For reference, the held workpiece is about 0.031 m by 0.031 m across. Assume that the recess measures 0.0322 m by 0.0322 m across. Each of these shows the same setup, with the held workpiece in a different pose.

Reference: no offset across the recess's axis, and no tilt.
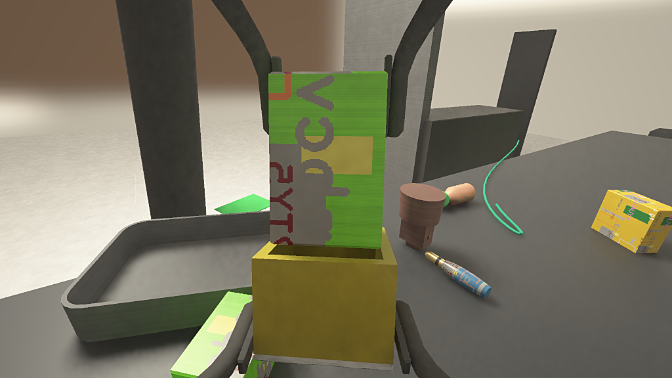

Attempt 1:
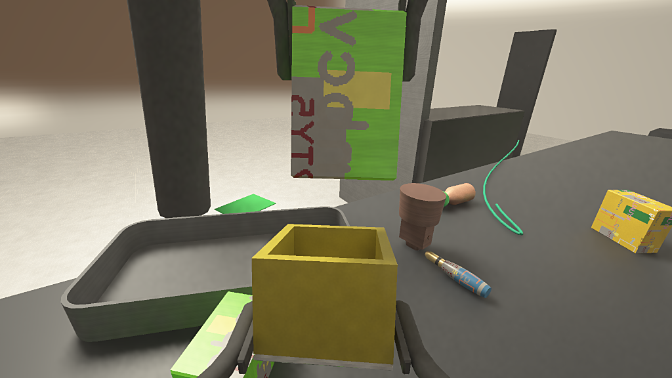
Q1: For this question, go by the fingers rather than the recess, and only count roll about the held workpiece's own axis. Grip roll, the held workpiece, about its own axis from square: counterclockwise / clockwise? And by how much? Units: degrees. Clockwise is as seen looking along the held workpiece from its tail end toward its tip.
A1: 7° counterclockwise
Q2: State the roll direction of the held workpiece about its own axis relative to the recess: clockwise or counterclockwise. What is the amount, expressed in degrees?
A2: 7° counterclockwise
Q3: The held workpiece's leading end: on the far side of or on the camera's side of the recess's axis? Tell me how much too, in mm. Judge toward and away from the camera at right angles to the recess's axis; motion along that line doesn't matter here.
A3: 6.6 mm to the far side
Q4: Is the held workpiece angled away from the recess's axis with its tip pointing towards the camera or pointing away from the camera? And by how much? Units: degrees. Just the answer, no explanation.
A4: 1° away
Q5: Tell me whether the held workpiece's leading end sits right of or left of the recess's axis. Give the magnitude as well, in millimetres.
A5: 3.2 mm right
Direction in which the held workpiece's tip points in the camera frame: [-0.03, 0.99, 0.13]

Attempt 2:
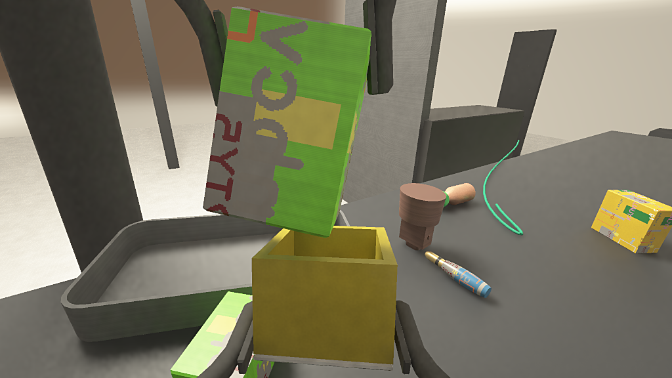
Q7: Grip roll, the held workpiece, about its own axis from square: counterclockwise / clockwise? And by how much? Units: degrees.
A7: 13° clockwise
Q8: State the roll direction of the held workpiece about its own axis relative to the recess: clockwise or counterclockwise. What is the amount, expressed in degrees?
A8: 1° clockwise
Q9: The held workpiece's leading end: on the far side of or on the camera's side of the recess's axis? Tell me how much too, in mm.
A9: 9.3 mm to the camera's side
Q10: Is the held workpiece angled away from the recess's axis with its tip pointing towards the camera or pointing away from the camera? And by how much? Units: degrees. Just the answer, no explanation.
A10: 2° away
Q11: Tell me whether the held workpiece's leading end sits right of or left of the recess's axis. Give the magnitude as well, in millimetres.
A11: 14.8 mm left
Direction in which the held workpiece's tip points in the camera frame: [-0.20, 0.97, 0.12]

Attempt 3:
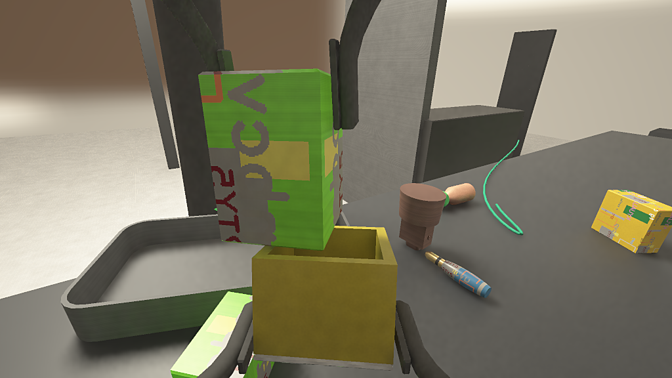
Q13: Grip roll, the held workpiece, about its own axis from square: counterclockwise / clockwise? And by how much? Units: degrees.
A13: 3° counterclockwise
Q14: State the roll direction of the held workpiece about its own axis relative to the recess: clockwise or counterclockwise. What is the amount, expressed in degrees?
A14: 6° clockwise
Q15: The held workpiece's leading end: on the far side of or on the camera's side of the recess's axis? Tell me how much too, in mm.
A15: 3.3 mm to the far side
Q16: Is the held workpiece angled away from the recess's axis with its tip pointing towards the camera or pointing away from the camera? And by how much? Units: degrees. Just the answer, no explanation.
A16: 11° away
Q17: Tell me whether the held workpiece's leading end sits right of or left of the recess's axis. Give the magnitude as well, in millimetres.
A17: 13.7 mm left
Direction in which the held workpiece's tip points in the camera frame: [0.00, 0.96, 0.30]

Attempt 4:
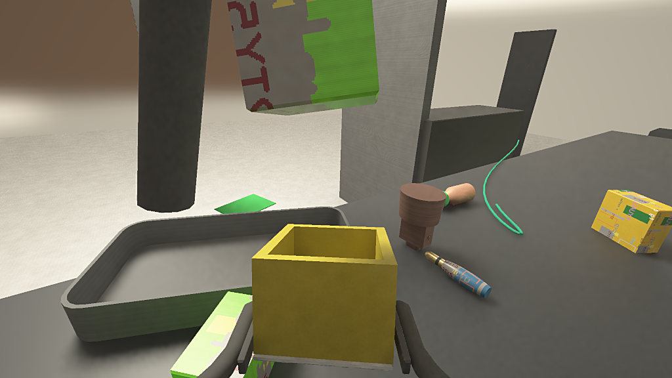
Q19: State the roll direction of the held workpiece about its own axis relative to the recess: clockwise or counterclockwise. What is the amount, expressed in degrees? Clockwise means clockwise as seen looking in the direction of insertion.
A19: 3° clockwise
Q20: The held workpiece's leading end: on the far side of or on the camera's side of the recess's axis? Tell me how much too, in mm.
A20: 9.8 mm to the camera's side
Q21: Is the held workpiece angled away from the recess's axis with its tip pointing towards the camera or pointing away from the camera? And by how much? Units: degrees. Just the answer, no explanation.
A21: 5° away
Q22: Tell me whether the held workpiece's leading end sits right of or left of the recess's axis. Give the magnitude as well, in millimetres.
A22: 2.9 mm left
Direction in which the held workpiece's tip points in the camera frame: [0.12, 0.97, 0.21]
